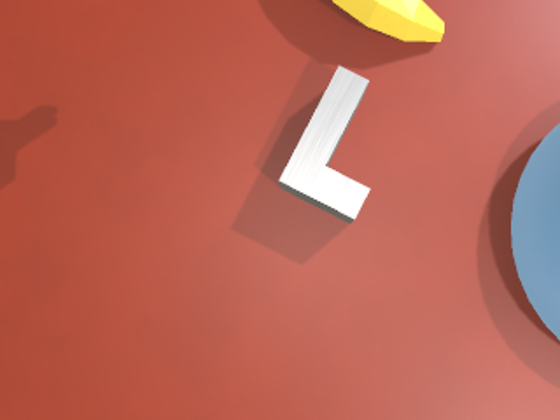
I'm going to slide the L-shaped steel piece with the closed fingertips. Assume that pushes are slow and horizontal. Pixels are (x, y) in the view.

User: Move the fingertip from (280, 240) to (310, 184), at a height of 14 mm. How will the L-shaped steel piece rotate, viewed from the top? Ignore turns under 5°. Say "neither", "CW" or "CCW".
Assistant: neither
